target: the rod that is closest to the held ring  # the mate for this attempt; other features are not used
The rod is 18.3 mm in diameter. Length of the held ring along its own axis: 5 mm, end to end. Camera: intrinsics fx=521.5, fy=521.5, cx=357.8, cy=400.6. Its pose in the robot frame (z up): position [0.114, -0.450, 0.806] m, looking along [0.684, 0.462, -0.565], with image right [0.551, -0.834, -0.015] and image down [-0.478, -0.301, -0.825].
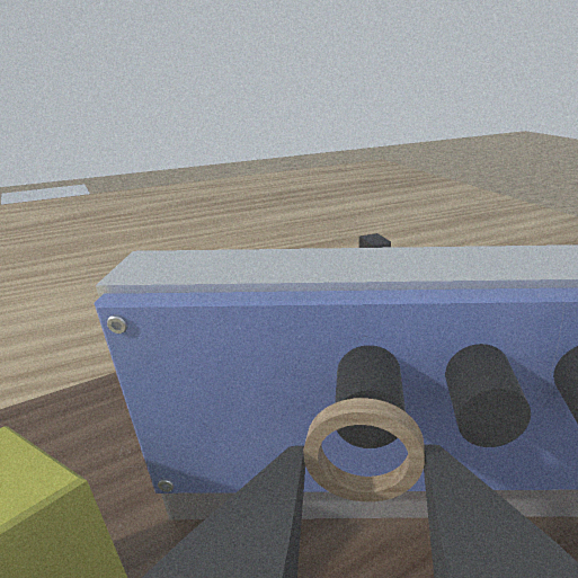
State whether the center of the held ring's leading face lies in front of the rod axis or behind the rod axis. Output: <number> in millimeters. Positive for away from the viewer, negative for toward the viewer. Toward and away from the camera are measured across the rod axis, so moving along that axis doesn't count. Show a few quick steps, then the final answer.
Leading end at (365, 444), rod at (370, 420)
Gap along the axis ≈ 8.3 mm
Pushed straight on, it lands at (364, 423)
Its miss has a component of 3.2 px away from the viewer
Scale that way ≈ 3.17 px/mm
Offset = 3.2 / 3.17 = 1.0 mm
So: 1.0
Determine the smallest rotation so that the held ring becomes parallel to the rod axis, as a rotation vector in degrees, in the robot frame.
[-1, 2, 5]
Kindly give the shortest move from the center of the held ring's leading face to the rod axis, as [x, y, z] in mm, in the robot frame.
[0.7, -1.1, 1.0]
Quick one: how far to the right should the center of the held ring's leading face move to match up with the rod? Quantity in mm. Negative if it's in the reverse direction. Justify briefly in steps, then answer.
Leading end at (365, 444), rod at (370, 420)
Gap along the axis ≈ 8.3 mm
Pushed straight on, it lands at (364, 423)
Its miss has a component of 5.2 px to the left
Scale that way ≈ 3.96 px/mm
Offset = 5.2 / 3.96 = 1.3 mm
So: 1.3
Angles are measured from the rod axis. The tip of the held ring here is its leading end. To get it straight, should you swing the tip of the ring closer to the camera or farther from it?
farther
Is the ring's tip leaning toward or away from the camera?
It's leaning toward the camera.
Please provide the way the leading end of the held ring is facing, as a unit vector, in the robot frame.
[0.88, 0.48, 0.04]
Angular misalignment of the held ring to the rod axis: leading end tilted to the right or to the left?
Right
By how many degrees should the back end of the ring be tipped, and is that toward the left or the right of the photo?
5°, toward the right.
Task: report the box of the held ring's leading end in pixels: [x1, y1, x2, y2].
[307, 397, 423, 485]
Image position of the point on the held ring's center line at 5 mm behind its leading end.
(363, 458)
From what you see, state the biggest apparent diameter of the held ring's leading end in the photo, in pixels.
117 px
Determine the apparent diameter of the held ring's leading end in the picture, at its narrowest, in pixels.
88 px
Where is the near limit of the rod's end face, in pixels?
(369, 390)
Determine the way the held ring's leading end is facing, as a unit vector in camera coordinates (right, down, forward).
[0.09, -0.60, 0.80]
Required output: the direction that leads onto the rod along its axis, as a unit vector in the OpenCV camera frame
[0.00, -0.56, 0.83]
